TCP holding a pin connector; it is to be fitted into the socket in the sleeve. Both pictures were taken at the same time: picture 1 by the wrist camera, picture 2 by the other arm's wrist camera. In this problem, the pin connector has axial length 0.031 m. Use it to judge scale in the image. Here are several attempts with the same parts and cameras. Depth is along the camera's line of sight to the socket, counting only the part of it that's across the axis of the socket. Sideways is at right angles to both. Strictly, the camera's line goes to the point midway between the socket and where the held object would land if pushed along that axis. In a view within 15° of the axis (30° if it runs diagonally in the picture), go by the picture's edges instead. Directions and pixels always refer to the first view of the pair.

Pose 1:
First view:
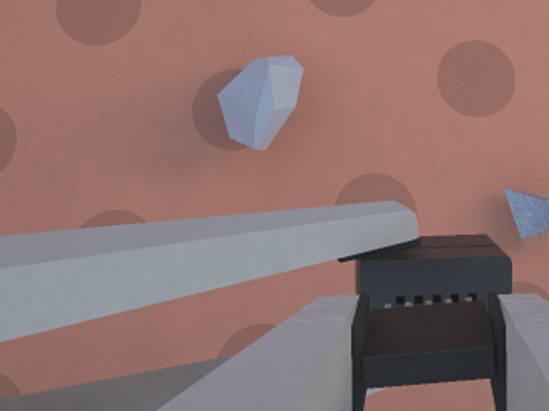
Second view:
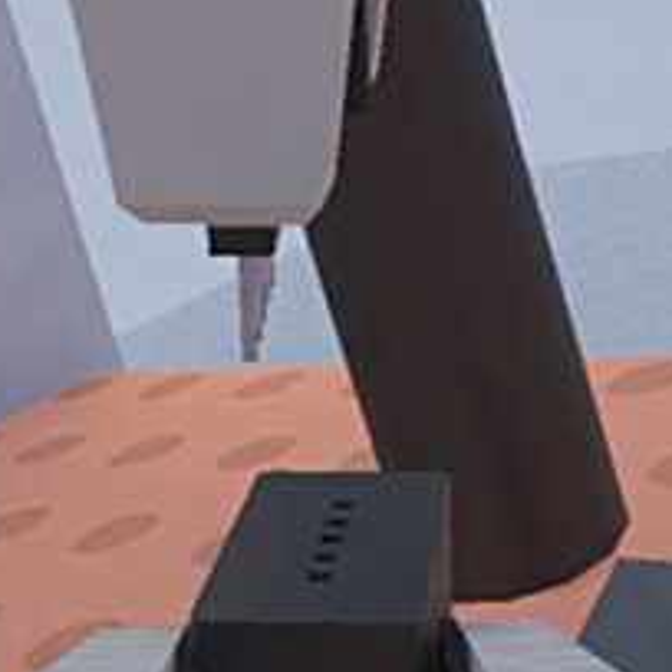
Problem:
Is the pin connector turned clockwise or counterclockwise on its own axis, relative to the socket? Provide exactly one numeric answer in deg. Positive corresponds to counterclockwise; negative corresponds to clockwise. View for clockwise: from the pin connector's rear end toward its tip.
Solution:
+4

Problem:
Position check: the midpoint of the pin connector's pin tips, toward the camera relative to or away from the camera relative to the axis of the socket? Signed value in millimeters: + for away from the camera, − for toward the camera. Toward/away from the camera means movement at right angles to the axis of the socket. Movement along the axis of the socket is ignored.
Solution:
-5.2
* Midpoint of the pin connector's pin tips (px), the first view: (428, 303)
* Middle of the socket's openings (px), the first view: (436, 299)
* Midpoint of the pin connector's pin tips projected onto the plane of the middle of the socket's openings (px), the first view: (417, 279)
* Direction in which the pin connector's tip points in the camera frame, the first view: [0.00, 0.01, 1.00]
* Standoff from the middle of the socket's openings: 17.6 mm

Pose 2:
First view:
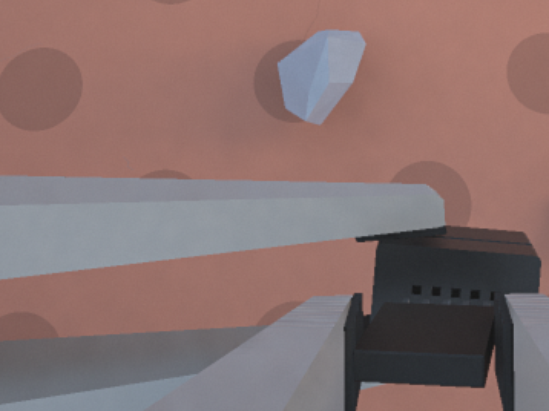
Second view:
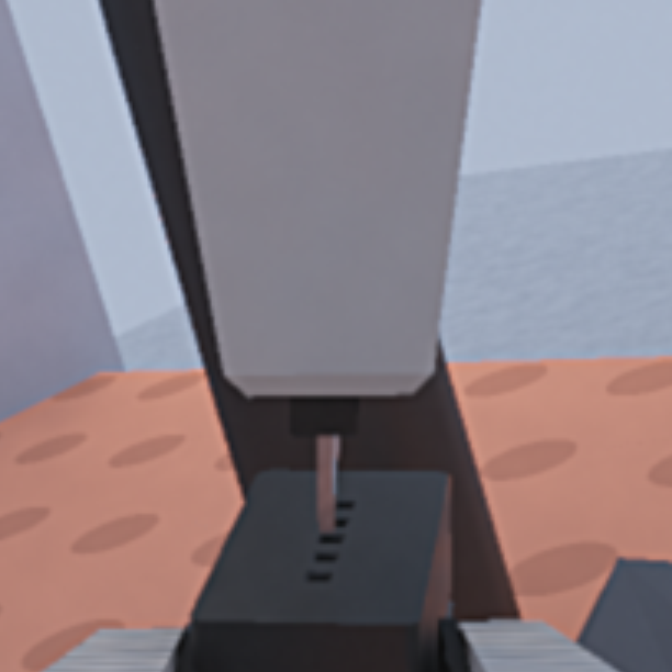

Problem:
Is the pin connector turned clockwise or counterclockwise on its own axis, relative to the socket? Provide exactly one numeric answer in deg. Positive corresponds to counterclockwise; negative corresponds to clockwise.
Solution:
+5

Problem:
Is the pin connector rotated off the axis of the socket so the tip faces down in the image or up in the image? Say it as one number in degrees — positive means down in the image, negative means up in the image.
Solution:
-2

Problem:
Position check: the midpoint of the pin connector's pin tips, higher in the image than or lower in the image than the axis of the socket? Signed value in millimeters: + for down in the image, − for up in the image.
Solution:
+0.2
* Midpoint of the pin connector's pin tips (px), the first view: (446, 302)
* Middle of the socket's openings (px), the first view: (455, 293)
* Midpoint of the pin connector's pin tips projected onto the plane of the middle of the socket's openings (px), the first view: (446, 294)
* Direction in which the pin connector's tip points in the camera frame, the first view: [0.15, 0.00, 0.99]
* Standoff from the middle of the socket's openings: 5.2 mm
